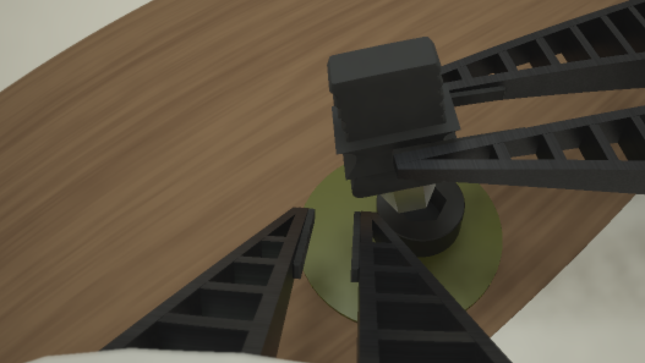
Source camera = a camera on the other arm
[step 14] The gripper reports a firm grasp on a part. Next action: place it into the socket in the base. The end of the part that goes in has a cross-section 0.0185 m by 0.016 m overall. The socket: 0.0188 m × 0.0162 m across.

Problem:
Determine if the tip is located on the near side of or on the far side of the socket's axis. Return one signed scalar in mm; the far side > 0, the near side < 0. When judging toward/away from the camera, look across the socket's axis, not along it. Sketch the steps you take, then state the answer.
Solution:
Tip at (408, 191), socket at (420, 201)
Gap along the axis ≈ 12.1 mm
Pushed straight in, it lands at (407, 211)
Its miss has a component of 10.5 px to the near side
Scale that way ≈ 2.36 px/mm
Offset = 10.5 / 2.36 = 4.4 mm
=> -4.4
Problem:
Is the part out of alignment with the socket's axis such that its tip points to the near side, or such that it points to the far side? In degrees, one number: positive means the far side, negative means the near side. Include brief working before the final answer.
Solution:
If it were straight, the part would be seen about 35° from end-on
It's seen about 34° from end-on
Its tail end leans 35 - 34 = 1° to the near side, so its tip points to the far side
=> 1
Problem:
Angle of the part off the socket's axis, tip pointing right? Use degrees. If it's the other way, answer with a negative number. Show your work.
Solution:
Tip at (408, 191)
50 mm back along its center line: (386, 84)
If it were straight, that would be at (414, 81)
The difference has a component of 27.9 px left
At about 3.89 px/mm, that's 27.9 / 3.89 = 7.2 mm
Its tail end leans asin(7.2 / 50) = 8° that way, so its tip points right
=> 8
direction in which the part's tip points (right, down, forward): [0.16, 0.53, 0.83]
